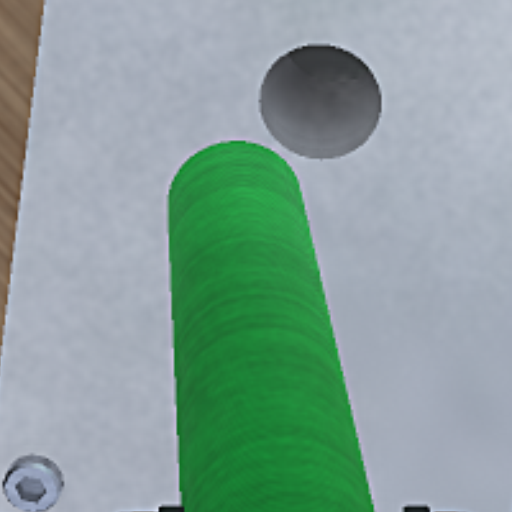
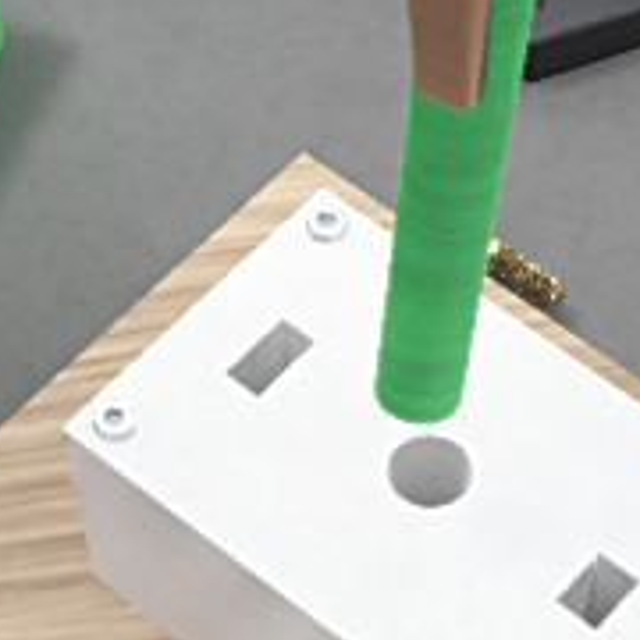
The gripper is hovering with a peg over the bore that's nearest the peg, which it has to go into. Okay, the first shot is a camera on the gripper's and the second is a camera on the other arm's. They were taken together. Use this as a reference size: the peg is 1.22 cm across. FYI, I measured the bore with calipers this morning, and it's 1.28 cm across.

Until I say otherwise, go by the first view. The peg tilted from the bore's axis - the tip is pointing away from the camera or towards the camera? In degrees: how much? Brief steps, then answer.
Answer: Tip at (234, 197)
50 mm back along its center line: (272, 481)
If it were straight, that would be at (144, 498)
The difference has a component of 39.9 px towards the camera
At about 13.15 px/mm, that's 39.9 / 13.15 = 3.0 mm
Its tail end leans asin(3.0 / 50) = 3° that way, so its tip points away from the camera
Answer: Away, 3°
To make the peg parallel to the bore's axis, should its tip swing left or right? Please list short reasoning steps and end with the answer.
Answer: Tip at (234, 197)
50 mm back along its center line: (272, 481)
If it were straight, that would be at (144, 498)
The difference has a component of 120.1 px right
At about 15.22 px/mm, that's 120.1 / 15.22 = 7.9 mm
Its tail end leans asin(7.9 / 50) = 9° that way, so its tip points left
Answer: Right
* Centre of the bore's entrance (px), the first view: (320, 102)
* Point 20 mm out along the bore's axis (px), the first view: (304, 176)
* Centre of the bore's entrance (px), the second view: (429, 471)
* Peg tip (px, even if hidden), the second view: (417, 399)
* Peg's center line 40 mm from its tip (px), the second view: (453, 157)
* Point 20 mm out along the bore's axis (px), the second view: (436, 390)
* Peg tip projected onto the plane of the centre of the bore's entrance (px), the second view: (409, 501)
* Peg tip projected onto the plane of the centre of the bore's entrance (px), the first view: (262, 101)
